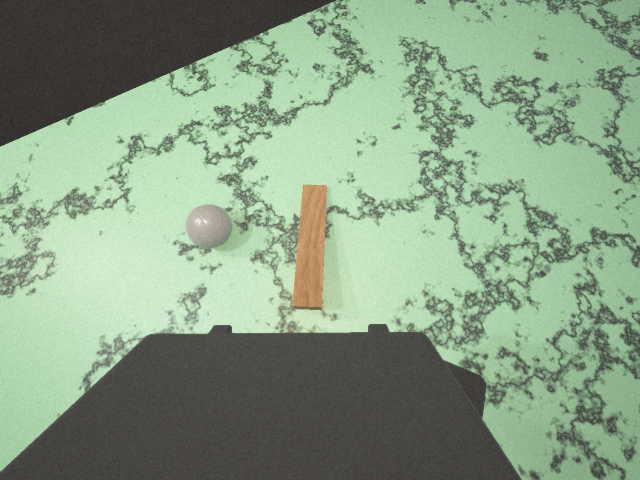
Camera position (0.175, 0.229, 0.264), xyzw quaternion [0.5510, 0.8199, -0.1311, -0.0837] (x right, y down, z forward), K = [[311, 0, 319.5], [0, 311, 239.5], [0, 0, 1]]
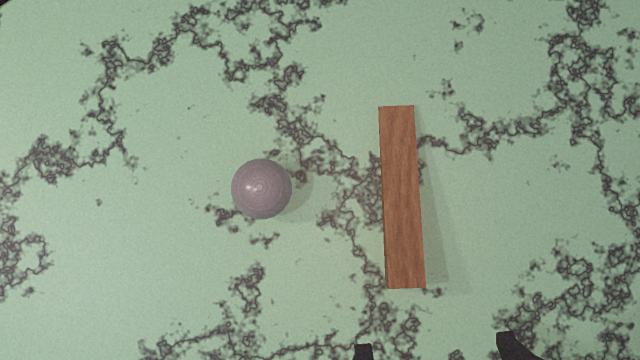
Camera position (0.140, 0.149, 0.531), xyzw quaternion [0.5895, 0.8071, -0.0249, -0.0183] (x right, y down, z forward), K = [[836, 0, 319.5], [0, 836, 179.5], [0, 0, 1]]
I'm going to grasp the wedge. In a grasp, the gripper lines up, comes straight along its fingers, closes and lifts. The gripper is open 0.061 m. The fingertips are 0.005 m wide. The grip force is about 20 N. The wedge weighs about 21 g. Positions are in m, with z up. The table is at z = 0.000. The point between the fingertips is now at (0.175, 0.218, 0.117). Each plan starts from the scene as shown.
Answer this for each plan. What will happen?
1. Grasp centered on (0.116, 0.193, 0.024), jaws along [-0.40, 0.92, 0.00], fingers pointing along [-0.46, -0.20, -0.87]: The fingers miss it, and close on air.
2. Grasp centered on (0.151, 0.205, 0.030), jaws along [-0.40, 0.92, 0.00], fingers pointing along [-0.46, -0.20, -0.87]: The fingers miss it, and close on air.
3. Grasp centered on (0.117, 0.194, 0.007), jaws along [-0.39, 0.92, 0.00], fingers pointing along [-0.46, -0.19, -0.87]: It's held firmly, and lifts cleanly.
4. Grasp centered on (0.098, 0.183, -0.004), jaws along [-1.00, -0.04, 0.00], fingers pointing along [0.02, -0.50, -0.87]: A finger hits the wedge on the way in.
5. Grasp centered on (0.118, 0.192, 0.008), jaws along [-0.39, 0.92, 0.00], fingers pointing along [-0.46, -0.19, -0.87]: It's held firmly, and lifts cleanly.
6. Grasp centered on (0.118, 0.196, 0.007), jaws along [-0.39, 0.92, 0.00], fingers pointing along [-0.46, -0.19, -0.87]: It's held firmly, and lifts cleanly.
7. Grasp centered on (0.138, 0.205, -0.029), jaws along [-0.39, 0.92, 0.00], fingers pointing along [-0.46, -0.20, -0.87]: A finger hits the table on the way in.
